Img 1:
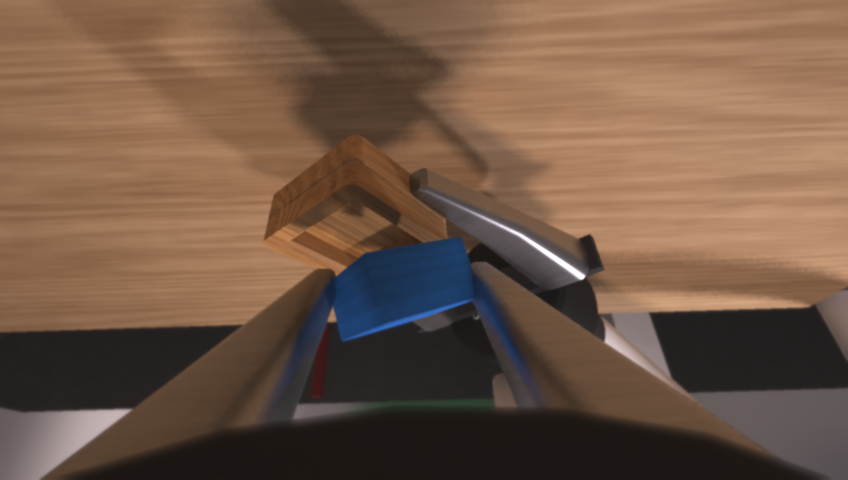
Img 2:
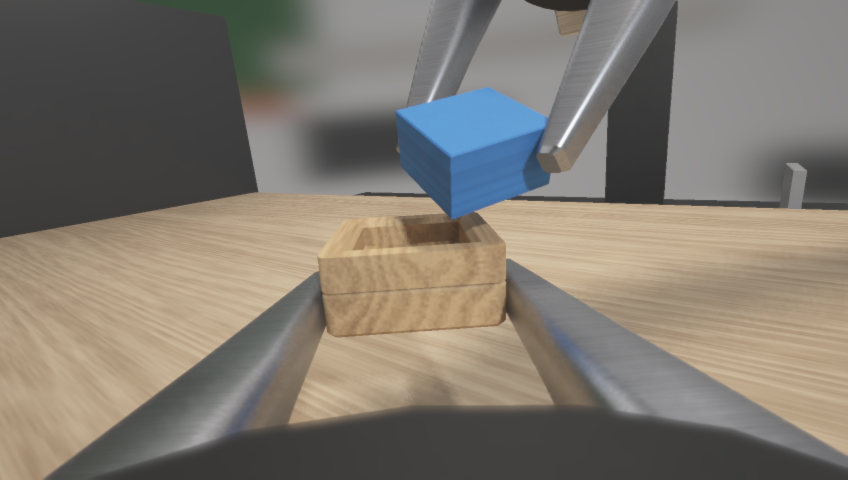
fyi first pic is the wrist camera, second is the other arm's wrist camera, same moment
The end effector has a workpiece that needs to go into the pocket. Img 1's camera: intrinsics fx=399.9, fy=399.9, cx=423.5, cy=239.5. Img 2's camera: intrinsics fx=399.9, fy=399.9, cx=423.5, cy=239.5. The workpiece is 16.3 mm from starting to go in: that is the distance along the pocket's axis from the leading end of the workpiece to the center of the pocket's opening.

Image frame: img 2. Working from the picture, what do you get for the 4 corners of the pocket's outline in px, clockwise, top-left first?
[362, 222], [458, 216], [474, 240], [349, 248]
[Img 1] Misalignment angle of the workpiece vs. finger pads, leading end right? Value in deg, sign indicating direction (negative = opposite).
-14.1
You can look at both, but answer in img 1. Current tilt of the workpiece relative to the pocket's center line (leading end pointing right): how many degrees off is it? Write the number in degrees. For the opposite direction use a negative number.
-17.3
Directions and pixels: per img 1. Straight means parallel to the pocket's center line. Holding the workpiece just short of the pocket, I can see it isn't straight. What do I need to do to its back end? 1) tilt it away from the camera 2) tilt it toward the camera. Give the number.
2
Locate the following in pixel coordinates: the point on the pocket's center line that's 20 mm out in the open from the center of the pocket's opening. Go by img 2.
[407, 169]
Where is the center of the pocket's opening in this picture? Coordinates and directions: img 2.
[411, 230]
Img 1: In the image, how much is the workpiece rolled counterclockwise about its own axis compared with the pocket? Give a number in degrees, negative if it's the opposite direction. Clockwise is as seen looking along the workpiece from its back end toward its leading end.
22.9
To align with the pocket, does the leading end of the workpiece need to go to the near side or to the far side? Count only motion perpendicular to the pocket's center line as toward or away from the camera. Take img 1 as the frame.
Far side
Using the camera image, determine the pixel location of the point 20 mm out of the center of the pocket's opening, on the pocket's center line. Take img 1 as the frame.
[354, 292]
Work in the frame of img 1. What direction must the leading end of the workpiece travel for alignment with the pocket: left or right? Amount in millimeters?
Left, 12 mm
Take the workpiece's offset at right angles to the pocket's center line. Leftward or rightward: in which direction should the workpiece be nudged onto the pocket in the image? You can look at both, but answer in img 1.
Leftward
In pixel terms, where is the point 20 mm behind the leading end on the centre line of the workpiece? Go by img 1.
[408, 318]
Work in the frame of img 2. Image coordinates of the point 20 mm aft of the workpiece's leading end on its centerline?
[472, 117]
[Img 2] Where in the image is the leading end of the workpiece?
[471, 176]
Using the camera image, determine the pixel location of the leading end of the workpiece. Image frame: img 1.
[391, 260]
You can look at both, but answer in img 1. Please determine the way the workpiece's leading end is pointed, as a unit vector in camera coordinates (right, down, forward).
[-0.29, -0.93, 0.20]
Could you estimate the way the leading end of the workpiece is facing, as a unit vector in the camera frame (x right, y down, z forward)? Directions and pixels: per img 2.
[0.06, 0.76, 0.65]
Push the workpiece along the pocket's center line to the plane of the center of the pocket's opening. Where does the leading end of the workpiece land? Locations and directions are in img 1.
[392, 220]
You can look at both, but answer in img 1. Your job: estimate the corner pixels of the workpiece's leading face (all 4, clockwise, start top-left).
[328, 282], [365, 252], [459, 236], [410, 265]
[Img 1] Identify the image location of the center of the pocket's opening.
[357, 245]
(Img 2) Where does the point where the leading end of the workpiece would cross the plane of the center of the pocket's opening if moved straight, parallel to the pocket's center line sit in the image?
[472, 224]
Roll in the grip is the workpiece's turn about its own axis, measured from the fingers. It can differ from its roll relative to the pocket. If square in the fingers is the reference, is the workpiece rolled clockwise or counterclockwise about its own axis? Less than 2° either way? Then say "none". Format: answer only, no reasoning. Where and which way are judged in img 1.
Clockwise
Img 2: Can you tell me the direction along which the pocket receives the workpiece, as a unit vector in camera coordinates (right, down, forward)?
[0.06, 0.97, 0.25]
